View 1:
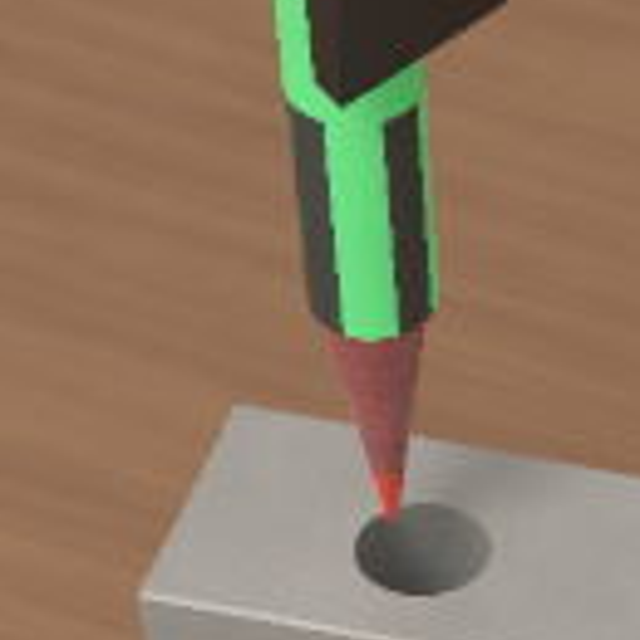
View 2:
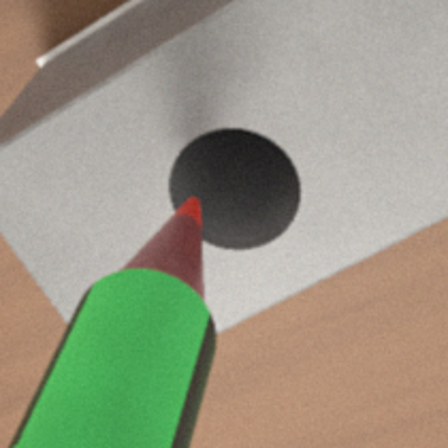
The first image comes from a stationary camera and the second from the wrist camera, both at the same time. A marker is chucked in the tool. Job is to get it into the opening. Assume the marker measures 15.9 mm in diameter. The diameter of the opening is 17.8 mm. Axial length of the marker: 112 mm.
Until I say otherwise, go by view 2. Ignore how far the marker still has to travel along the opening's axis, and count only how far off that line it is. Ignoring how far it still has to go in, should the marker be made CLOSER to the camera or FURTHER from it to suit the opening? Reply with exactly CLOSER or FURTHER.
CLOSER
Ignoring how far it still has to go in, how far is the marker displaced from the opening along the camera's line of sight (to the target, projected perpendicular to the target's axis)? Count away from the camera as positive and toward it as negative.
+2 mm
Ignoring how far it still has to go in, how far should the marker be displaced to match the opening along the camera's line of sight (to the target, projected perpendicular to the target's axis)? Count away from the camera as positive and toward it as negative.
-2 mm
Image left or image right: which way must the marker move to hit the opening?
Image right
